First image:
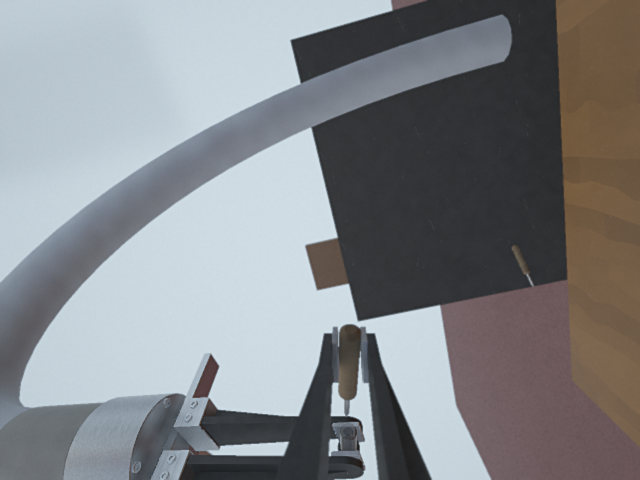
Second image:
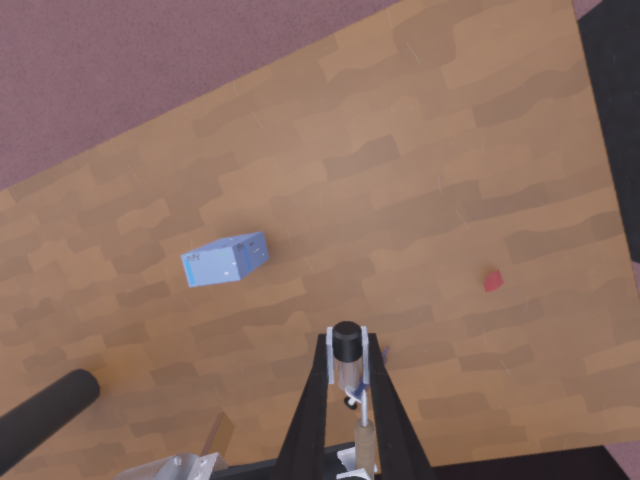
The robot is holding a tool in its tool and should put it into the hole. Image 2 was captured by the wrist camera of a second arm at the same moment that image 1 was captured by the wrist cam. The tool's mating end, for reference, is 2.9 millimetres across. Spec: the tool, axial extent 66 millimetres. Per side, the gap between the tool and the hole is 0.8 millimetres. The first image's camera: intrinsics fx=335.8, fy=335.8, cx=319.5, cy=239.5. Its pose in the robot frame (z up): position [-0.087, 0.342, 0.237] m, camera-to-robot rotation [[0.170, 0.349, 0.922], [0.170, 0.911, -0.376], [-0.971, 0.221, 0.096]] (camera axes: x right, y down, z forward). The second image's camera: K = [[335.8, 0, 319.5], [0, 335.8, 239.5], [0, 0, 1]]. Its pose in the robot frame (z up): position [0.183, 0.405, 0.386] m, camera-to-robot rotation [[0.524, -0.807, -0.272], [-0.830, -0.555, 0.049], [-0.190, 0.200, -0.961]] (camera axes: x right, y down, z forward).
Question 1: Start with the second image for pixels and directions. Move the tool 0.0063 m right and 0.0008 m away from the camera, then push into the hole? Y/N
No. That move goes the wrong way. Swing the tool's back end 3 degrees toward the camera, pivoting on its leading end. Shift the tool 0.0063 m left and 0.0008 m away from the camera. Then slide it straight in.

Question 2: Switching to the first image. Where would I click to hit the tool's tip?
[346, 416]

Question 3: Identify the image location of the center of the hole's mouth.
[348, 431]

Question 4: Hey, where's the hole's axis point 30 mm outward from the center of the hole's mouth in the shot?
[346, 397]

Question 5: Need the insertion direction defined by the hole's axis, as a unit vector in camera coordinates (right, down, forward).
[0.07, 0.82, 0.56]

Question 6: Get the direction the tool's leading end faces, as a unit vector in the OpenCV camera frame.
[0.02, 0.82, 0.57]

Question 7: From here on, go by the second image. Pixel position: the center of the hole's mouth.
[348, 384]

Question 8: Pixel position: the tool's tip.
[364, 389]

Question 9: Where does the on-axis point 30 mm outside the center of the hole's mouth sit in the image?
[350, 435]

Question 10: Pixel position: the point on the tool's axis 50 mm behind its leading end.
[364, 466]

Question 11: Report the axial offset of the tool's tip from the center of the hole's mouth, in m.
0.0017 m

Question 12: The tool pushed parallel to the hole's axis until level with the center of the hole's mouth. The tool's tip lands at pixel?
[364, 386]

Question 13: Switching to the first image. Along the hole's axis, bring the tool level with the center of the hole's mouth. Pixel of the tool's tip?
[346, 418]

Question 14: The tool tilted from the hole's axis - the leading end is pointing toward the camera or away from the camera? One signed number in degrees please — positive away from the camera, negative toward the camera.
0

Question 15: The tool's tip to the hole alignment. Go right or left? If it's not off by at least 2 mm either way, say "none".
none
